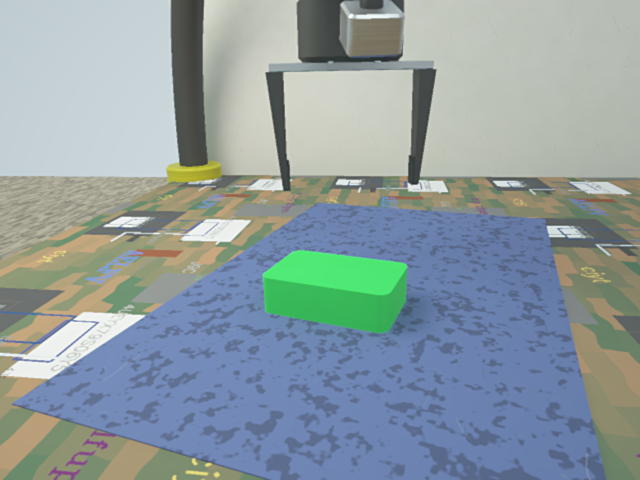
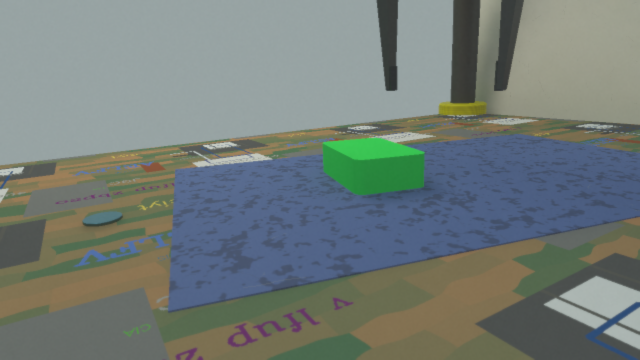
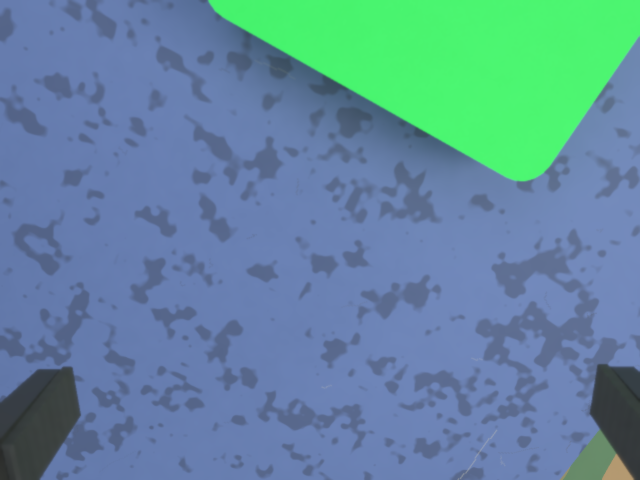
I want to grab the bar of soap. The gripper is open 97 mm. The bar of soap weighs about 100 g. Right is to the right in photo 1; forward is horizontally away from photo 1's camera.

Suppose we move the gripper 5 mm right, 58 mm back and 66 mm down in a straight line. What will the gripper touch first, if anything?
The bar of soap
